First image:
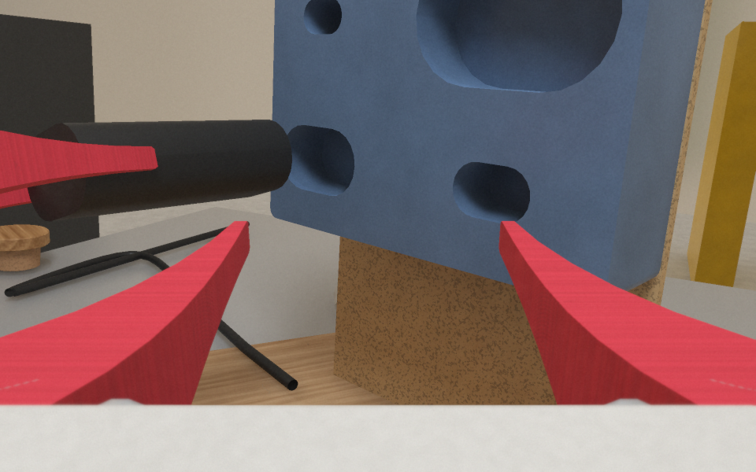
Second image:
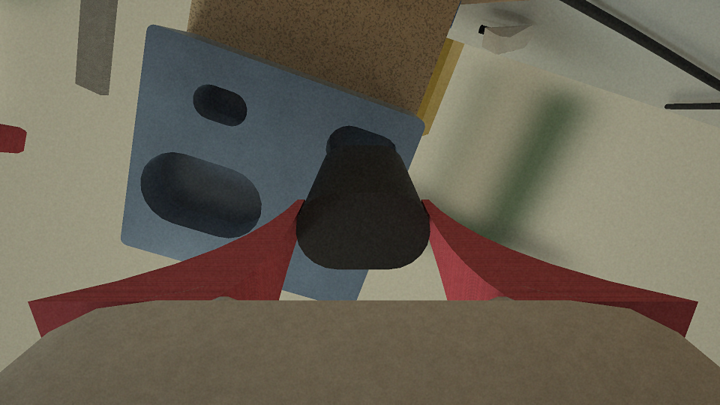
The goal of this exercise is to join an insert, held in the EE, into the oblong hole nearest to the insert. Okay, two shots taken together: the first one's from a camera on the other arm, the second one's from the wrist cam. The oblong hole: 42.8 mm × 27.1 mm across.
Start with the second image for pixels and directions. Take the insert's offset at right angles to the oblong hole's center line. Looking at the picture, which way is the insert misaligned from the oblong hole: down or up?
Down

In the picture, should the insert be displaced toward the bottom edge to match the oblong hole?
No

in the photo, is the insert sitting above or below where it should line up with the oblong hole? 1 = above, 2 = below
2

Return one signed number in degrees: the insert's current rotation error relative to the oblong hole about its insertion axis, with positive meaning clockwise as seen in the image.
-19

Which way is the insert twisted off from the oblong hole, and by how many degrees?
Counterclockwise, 19°

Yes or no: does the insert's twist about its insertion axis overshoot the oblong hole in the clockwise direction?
No
